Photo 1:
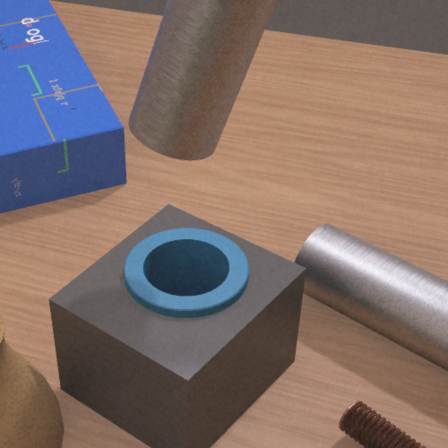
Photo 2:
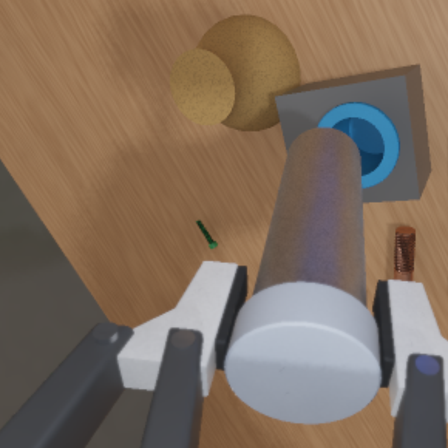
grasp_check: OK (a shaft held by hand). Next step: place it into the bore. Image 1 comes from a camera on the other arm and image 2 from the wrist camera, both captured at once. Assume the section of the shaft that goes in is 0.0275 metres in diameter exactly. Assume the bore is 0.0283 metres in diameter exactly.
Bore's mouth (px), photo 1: (186, 266)
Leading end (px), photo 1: (172, 133)
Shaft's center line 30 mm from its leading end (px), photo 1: (205, 42)
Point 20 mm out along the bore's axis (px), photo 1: (186, 219)
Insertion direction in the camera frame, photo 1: [0.09, 0.71, 0.70]
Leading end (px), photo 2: (323, 161)
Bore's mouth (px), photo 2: (354, 147)
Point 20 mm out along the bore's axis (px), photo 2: (342, 159)
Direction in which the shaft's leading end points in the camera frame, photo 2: [0.07, -0.56, 0.83]
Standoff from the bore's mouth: 47.8 mm
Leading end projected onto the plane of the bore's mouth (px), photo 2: (357, 131)
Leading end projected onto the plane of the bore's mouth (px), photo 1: (173, 254)

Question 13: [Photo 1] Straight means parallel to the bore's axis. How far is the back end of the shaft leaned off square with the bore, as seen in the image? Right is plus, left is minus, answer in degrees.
18°

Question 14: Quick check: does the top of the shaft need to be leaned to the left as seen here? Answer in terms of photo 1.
Yes.

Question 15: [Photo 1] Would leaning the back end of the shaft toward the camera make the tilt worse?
No

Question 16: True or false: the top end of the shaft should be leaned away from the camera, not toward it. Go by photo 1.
False

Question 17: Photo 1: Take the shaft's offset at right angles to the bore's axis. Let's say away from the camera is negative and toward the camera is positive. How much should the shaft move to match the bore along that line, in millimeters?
+6.4 mm

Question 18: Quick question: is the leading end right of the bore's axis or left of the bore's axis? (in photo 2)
Right

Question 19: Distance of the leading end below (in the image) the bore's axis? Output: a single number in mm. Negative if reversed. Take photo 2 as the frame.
-7.6

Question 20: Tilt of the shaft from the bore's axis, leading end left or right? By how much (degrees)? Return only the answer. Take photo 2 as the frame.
Left, 16°
